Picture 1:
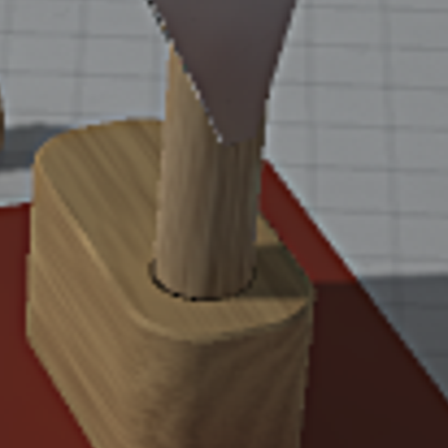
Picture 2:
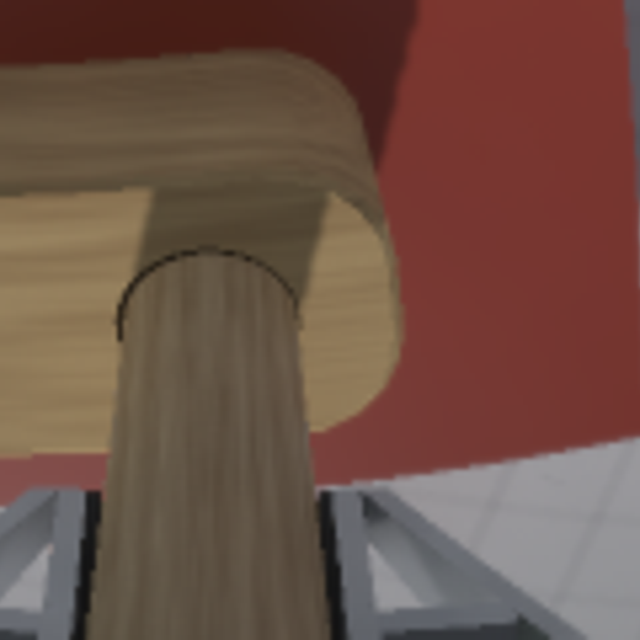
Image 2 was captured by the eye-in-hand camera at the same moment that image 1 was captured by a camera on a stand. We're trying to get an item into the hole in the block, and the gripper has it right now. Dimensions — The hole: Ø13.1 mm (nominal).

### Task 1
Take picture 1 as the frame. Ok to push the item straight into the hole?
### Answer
Yes. It's lined up and straight, so slide it straight in.
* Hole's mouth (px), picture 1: [201, 271]
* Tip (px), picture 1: [202, 271]
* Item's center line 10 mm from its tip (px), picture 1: [208, 204]
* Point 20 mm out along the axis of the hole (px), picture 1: [212, 137]
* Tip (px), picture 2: [210, 324]
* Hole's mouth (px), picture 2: [208, 324]
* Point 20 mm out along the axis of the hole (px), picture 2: [207, 465]
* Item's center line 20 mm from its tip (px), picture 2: [209, 465]
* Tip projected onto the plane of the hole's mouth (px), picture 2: [210, 323]
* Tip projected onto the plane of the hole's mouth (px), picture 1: [202, 272]

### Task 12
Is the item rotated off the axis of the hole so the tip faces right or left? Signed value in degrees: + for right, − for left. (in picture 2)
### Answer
0
